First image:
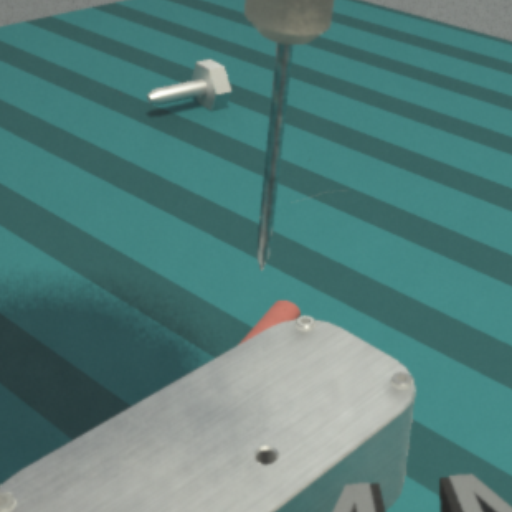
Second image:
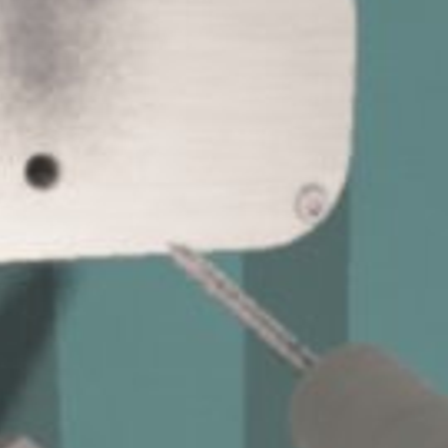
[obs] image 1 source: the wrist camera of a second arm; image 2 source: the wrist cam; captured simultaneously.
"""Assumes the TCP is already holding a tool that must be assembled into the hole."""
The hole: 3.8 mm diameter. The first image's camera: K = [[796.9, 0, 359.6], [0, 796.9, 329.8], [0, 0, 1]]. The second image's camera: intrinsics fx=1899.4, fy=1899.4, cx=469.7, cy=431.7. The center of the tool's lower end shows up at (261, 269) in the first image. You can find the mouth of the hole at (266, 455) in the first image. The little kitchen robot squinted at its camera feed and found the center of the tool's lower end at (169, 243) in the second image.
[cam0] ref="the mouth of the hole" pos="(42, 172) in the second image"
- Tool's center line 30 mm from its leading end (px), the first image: (280, 84)
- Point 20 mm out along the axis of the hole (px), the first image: (264, 371)
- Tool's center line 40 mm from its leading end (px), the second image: (356, 410)
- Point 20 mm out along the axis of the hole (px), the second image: (99, 208)
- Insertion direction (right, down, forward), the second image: [-0.48, -0.30, 0.82]
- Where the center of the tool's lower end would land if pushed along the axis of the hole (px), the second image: (46, 167)
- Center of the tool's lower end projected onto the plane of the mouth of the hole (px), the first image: (265, 452)

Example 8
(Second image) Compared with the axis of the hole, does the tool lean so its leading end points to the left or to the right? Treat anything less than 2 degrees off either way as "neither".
neither

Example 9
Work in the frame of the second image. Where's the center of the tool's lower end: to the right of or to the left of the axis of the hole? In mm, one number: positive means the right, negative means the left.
0.5

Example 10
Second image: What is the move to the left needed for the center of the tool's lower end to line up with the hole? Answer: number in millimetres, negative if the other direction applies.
0.5

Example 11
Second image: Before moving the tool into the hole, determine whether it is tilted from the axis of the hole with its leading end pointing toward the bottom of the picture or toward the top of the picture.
Up

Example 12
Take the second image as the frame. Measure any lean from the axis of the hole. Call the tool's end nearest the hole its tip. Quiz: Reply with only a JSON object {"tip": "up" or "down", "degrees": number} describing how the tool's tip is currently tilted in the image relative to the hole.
{"tip": "up", "degrees": 7}
